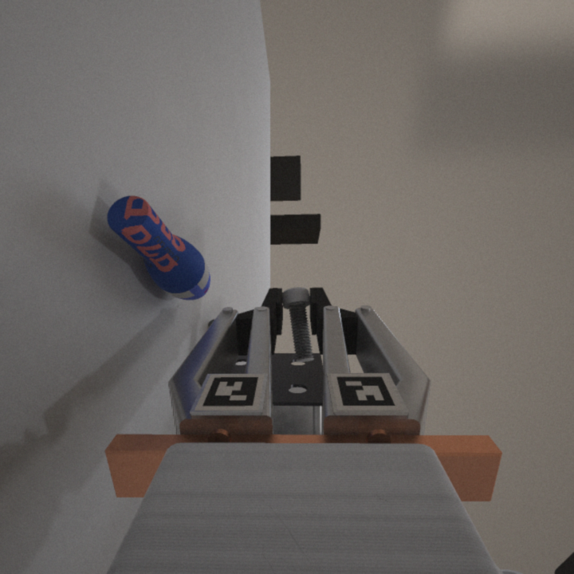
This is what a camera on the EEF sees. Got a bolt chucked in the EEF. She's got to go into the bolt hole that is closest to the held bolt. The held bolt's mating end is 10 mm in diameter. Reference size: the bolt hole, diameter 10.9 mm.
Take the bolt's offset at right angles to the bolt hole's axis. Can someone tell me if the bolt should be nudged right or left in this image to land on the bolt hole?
It should be nudged left.
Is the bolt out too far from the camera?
No
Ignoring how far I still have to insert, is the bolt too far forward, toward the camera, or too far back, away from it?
It's too far forward.
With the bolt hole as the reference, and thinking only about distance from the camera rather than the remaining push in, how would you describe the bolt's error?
Closer to the camera than the target
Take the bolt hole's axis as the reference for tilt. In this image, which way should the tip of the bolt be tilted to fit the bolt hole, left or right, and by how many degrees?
Left, 7.5 degrees
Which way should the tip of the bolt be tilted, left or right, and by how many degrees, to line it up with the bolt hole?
Left, 7.5 degrees
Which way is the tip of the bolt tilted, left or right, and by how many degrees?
Right, 7.5 degrees
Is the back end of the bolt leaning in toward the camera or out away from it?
away
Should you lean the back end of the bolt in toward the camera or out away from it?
toward
